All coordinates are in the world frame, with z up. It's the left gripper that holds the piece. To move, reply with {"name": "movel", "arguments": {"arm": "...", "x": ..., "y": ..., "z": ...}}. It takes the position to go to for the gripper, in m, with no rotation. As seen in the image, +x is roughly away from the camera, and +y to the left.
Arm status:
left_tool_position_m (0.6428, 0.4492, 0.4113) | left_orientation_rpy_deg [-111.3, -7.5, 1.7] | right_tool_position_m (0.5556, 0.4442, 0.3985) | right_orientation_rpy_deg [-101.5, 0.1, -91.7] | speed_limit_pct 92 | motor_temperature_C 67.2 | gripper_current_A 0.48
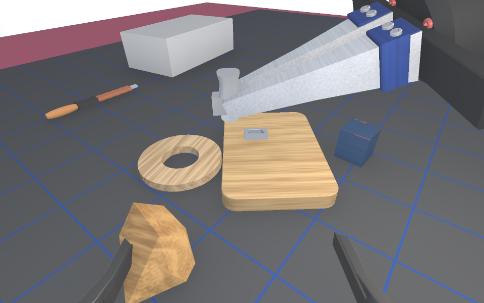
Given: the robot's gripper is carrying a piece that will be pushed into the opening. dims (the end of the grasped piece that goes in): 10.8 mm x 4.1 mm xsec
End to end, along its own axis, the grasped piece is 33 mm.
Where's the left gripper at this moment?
(0.6428, 0.4492, 0.4113)
